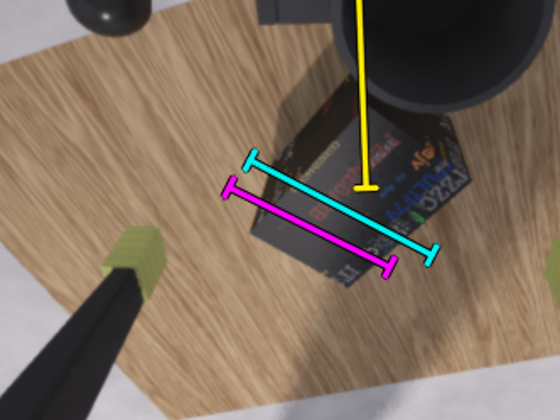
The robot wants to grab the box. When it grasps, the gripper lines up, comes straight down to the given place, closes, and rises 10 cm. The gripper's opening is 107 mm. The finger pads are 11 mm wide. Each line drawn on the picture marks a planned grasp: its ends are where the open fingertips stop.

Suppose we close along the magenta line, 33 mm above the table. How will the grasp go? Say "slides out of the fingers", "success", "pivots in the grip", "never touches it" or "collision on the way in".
success
